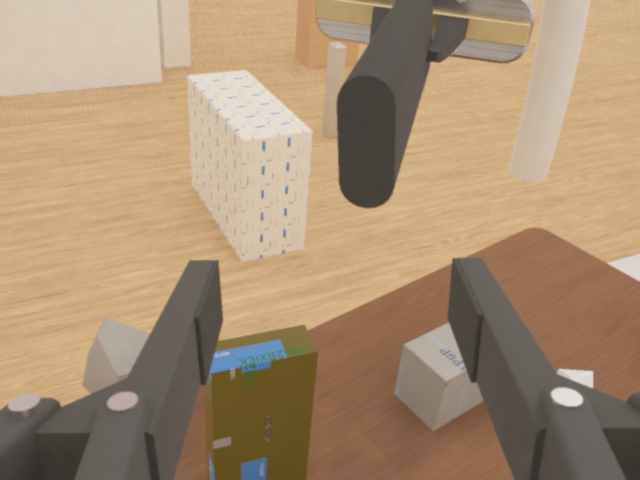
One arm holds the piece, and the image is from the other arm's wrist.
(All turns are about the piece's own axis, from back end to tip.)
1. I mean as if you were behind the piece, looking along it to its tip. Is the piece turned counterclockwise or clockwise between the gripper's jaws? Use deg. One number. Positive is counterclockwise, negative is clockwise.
-7
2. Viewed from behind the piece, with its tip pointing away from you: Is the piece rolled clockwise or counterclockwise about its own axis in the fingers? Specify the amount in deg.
7 degrees clockwise
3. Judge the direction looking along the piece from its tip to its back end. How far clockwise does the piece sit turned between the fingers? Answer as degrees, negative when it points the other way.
-7
